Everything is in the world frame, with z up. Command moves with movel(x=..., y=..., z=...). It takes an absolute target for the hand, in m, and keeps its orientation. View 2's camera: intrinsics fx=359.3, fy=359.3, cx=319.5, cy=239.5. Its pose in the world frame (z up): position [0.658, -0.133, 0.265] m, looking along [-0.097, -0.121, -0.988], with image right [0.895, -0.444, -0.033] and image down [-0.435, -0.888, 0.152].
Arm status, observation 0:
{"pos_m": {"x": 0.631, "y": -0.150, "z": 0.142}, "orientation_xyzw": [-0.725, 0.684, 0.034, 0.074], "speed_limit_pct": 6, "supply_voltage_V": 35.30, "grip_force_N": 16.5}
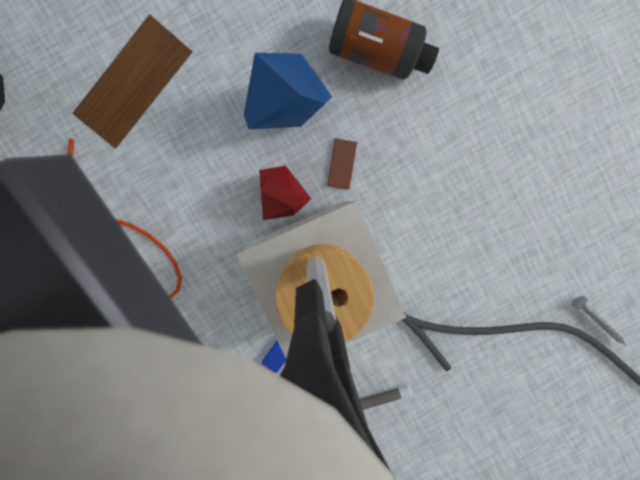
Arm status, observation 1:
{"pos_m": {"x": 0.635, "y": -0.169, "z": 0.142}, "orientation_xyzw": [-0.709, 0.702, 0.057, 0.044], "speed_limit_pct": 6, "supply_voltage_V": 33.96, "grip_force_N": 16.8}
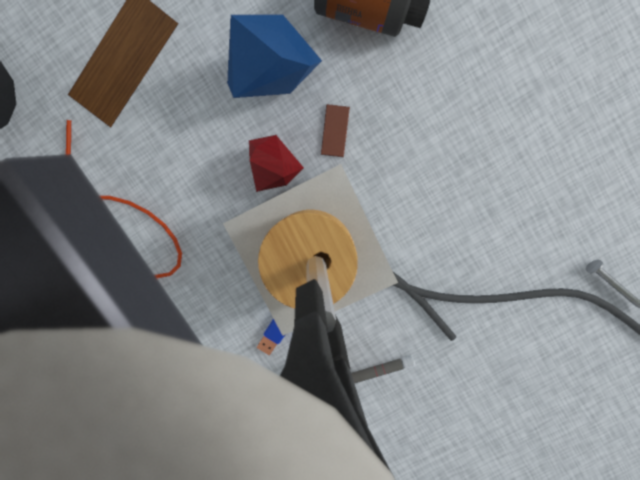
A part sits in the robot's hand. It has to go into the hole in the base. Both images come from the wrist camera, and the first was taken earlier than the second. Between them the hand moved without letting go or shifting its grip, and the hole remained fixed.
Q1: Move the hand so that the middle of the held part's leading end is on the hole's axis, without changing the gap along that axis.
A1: movel(x=0.638, y=-0.169, z=0.142)
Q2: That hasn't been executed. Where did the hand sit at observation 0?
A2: {"x": 0.631, "y": -0.150, "z": 0.142}
